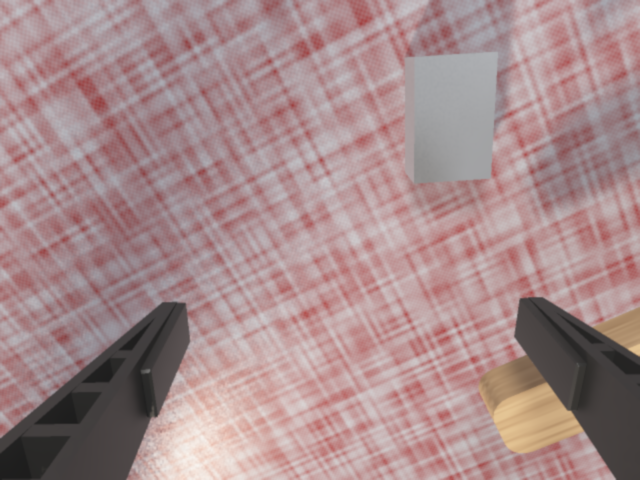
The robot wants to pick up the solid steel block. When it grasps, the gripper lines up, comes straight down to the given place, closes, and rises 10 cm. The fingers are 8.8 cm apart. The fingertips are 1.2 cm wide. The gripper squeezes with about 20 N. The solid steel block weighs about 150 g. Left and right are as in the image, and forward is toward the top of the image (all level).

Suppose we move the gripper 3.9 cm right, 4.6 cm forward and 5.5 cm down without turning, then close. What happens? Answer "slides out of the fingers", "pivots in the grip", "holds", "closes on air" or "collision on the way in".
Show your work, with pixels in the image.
Open fingertips: (327, 120) and (584, 117)
Their height above the table: 1.1 cm
Way in: clear.
The fingers overlap it by 0.7 cm from their tips.
Width at the pads: 2.6 cm
Once gripped, the pads press on it head-on.
Weight: about 150 g
Center of mass: (447, 117), 0.0 cm horizontally from the middle of where it's gripped
The pads can hold that.
Answer: holds

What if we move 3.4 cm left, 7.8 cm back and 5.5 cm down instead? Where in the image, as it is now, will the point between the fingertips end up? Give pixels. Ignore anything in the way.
(258, 417)

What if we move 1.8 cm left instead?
(286, 319)

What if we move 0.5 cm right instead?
(370, 319)

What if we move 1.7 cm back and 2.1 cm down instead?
(346, 335)
